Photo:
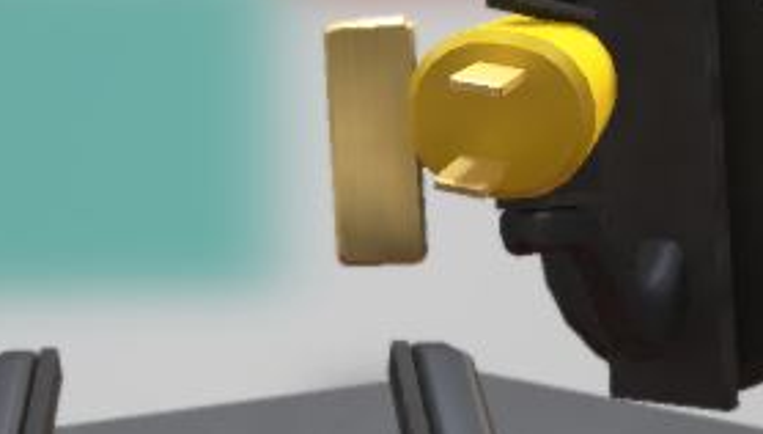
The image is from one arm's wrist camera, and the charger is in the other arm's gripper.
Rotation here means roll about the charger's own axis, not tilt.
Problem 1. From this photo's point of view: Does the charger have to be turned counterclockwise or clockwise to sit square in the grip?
Counterclockwise
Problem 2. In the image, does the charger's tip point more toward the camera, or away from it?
Toward
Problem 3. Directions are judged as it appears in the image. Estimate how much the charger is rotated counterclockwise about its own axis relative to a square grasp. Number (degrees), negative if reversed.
-15
